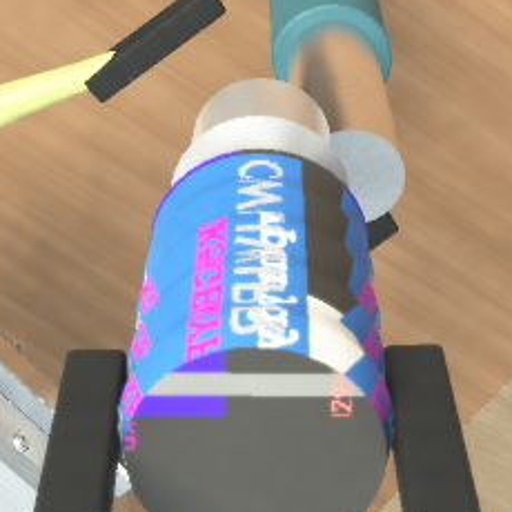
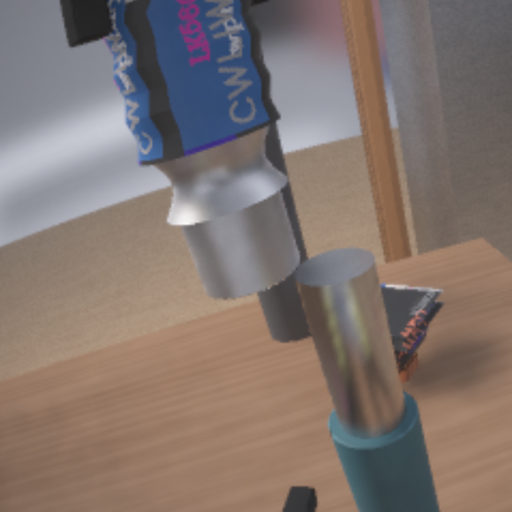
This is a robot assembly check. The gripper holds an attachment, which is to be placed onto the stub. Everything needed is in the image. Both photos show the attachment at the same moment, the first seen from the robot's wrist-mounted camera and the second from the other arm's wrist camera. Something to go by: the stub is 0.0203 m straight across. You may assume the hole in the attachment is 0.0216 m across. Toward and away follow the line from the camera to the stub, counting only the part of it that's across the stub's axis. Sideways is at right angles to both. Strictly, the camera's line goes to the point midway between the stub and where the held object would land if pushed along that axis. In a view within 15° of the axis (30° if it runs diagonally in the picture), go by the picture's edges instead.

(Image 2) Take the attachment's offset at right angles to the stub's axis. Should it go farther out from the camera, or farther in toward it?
Farther out from the camera, 1.1 mm.
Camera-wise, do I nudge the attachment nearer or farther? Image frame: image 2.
farther
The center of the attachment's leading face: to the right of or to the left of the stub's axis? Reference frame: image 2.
left
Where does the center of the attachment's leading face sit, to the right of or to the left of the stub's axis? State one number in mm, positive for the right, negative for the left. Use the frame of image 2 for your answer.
-19.8
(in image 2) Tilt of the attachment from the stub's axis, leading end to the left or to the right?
right
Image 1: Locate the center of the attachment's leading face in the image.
[261, 139]
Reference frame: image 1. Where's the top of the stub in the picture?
[350, 178]
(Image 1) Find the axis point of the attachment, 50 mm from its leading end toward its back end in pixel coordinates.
[258, 313]
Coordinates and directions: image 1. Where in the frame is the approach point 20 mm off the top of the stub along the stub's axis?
[360, 241]
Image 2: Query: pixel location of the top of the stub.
[334, 265]
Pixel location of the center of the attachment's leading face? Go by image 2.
[252, 273]
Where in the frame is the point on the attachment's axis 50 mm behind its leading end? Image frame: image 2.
[189, 66]
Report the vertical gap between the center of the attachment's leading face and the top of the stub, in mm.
4.4 mm
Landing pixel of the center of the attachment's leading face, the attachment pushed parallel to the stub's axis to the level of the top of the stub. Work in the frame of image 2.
[257, 289]
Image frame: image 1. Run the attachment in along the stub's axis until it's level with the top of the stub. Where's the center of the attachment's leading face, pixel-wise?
[261, 127]
